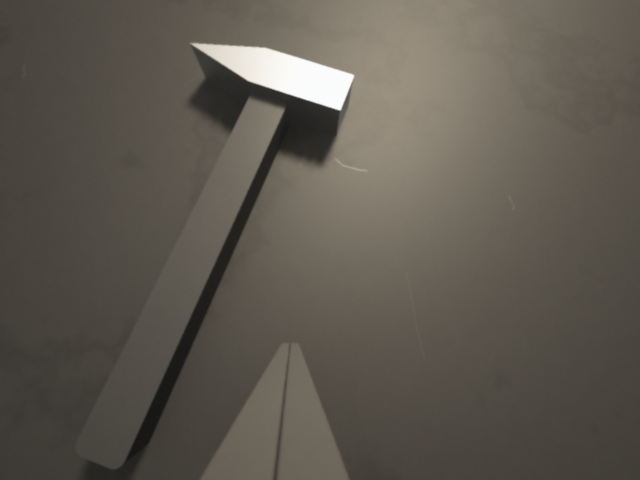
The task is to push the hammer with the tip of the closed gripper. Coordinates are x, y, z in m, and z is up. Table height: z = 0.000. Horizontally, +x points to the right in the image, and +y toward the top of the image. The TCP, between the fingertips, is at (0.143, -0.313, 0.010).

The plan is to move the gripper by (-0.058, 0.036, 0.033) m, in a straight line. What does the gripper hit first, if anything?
Nothing
